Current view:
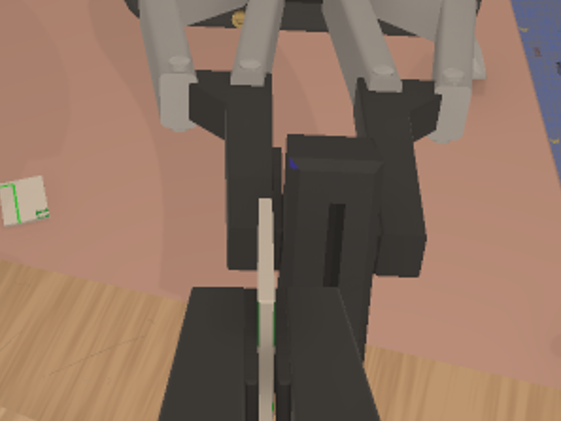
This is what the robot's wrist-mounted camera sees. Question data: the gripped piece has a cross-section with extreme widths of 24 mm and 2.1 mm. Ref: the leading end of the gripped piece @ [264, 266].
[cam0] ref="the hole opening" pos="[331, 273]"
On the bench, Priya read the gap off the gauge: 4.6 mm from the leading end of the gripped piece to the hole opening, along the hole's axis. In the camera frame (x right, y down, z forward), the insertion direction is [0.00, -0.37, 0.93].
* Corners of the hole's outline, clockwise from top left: [329, 203], [345, 203], [333, 339], [318, 338]
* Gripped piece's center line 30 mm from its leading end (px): [265, 373]
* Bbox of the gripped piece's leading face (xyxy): [257, 198, 272, 330]
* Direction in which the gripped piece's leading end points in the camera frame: [0.00, -0.45, 0.90]

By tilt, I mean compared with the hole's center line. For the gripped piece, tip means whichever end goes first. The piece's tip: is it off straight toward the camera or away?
Toward, by 5°.

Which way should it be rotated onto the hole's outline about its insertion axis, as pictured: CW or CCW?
CW

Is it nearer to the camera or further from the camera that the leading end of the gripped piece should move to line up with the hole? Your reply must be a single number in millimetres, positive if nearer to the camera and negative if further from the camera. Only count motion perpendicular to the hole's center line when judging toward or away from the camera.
-5

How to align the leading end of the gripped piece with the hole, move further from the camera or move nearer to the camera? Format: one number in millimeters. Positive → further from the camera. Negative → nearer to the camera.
5
